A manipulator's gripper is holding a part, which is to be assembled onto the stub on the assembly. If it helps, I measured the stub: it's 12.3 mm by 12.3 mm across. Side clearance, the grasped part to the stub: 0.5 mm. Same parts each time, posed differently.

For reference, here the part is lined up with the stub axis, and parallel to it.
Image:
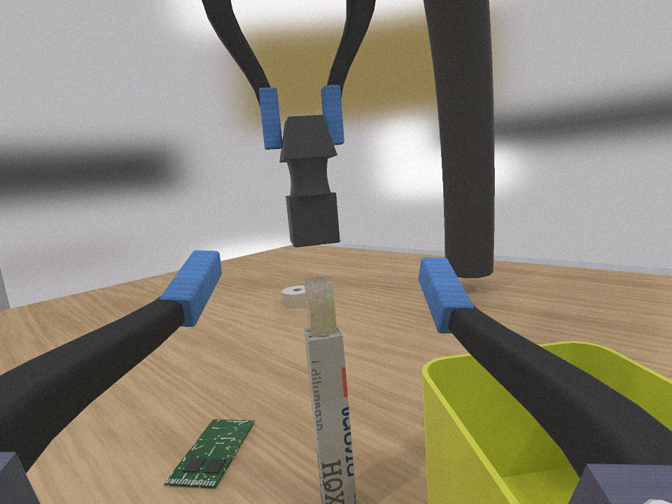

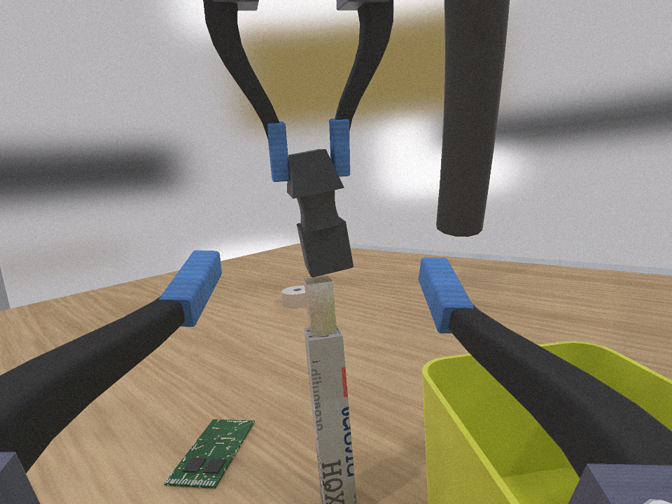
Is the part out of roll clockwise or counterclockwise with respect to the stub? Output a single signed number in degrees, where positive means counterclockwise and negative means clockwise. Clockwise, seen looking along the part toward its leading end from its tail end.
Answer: 0
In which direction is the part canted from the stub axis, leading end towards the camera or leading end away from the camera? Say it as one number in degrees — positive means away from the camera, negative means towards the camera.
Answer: 6
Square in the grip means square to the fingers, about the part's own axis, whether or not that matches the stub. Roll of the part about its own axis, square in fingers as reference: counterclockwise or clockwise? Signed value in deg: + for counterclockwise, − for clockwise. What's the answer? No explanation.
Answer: 0
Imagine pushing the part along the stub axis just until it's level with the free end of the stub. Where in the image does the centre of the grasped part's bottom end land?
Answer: [329, 276]
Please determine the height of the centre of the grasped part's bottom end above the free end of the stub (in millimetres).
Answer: 5.0 mm

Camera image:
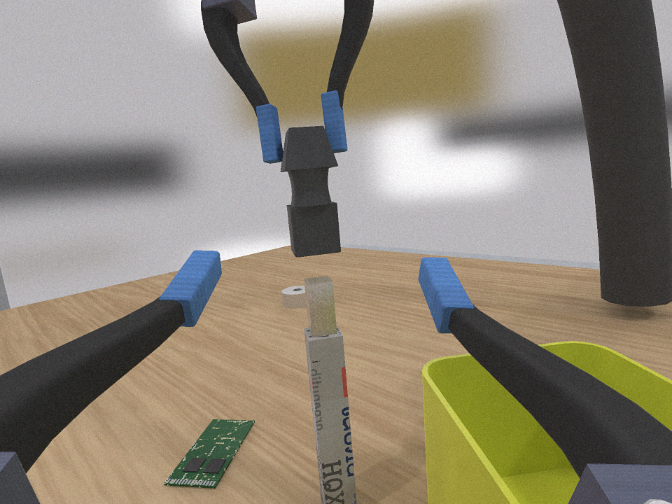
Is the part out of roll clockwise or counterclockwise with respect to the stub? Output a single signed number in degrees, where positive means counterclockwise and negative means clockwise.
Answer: 0
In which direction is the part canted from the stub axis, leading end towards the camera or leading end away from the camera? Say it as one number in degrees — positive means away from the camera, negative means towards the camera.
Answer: 0
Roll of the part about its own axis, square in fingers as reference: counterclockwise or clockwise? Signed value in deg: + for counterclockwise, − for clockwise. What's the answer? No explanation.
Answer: 25
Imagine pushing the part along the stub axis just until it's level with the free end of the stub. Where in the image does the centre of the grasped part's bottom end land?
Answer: [318, 280]
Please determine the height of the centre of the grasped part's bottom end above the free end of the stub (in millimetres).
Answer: 14.4 mm

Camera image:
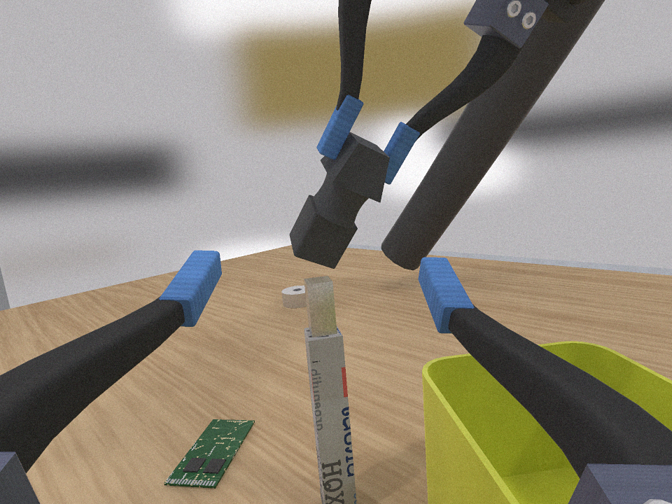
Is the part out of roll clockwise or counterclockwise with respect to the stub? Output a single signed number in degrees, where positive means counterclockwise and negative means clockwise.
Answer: 5
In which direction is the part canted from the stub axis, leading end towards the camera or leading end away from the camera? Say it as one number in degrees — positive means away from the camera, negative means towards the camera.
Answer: 18
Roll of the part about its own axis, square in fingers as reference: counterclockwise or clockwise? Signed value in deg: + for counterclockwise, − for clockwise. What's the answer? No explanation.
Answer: 0
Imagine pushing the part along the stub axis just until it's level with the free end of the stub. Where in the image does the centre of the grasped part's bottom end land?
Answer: [314, 280]
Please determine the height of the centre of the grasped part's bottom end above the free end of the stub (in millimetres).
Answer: 14.6 mm

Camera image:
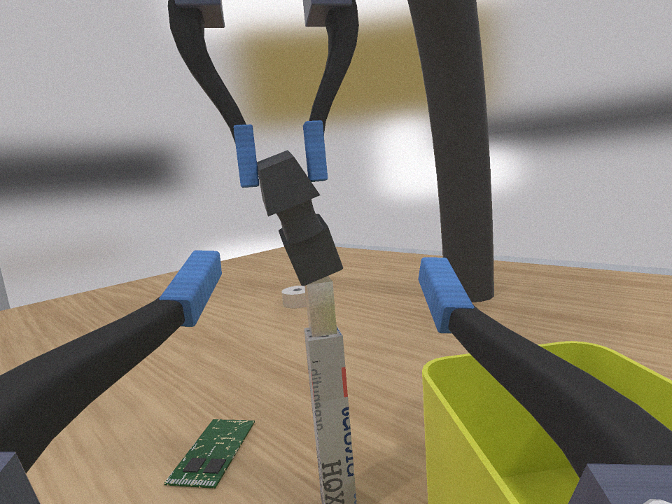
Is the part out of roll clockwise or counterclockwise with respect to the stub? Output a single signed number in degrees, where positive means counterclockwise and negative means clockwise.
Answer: 0
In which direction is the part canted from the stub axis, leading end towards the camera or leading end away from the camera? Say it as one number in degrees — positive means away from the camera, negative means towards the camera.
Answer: 16
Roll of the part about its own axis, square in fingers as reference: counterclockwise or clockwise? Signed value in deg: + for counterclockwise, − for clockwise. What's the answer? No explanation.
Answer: 2
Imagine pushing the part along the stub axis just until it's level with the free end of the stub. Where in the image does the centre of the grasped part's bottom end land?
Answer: [319, 279]
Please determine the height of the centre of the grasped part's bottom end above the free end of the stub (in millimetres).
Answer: 5.4 mm

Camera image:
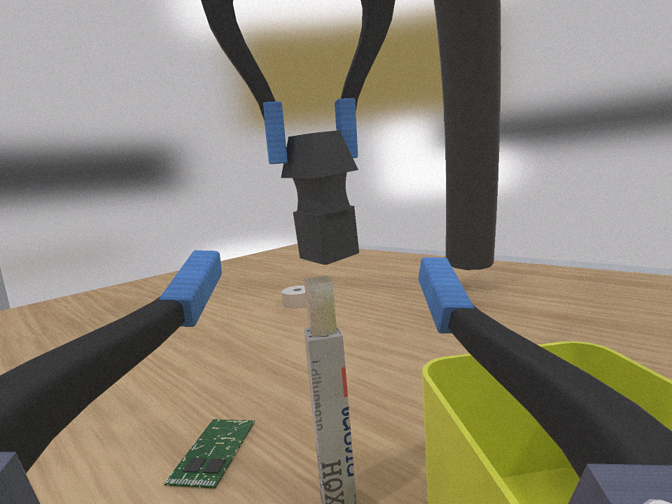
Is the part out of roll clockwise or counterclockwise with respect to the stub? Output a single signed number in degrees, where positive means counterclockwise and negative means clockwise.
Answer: 27
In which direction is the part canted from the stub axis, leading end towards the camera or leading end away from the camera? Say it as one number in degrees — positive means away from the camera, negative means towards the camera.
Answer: 5
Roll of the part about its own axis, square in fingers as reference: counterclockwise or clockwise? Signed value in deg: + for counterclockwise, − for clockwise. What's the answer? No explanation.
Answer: 27
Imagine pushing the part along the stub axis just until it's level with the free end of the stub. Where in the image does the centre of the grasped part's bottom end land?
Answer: [331, 279]
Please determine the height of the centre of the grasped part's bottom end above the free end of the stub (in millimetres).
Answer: 11.9 mm

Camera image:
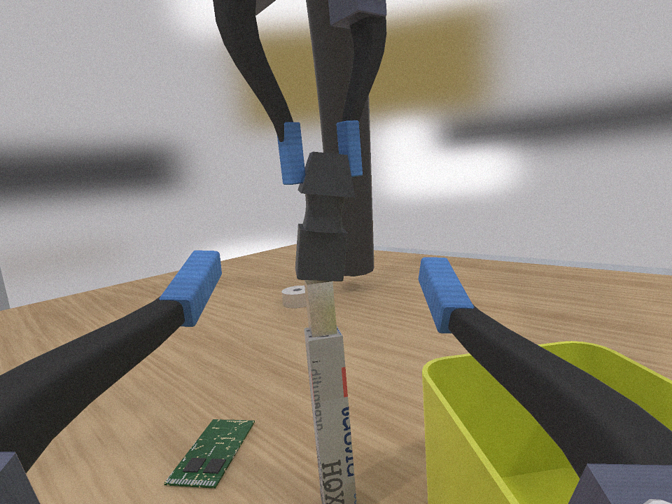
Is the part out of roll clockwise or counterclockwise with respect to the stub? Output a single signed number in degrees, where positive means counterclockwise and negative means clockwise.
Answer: -3
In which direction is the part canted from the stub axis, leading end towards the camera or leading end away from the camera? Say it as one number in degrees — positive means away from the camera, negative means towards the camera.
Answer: 1
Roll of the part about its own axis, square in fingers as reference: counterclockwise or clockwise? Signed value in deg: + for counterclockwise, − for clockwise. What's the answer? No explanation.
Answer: -29
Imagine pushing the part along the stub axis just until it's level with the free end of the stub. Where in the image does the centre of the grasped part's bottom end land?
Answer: [318, 281]
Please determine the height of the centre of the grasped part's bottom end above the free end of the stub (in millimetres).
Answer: 3.3 mm

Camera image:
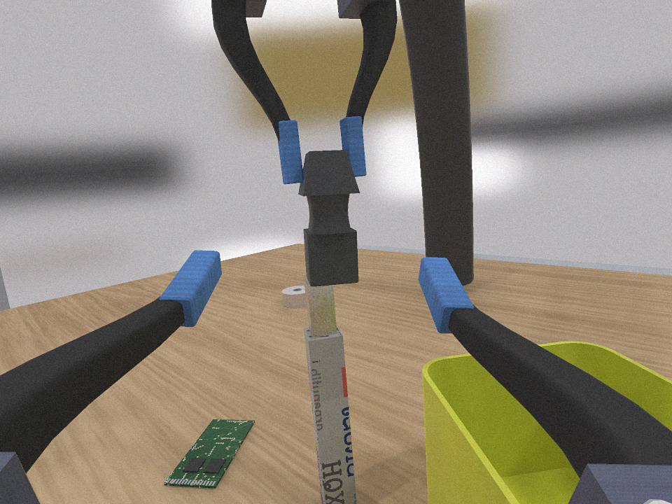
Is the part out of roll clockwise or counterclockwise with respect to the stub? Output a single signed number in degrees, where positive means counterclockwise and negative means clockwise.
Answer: -2
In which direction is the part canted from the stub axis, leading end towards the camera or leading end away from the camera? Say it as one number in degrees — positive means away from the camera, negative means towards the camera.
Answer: 0
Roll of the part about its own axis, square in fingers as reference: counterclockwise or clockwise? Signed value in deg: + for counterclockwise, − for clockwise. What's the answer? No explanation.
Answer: -8
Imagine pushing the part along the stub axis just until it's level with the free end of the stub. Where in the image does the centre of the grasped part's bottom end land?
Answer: [332, 285]
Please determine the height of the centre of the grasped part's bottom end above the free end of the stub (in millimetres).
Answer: 2.9 mm
